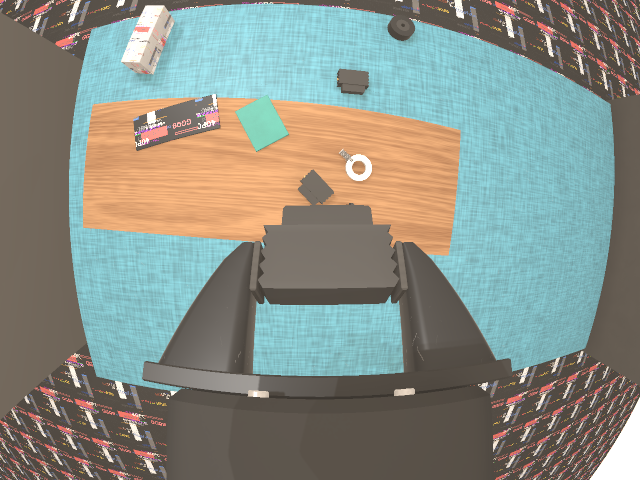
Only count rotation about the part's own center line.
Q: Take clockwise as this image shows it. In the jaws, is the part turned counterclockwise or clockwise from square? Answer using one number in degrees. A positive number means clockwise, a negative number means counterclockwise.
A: 0.0
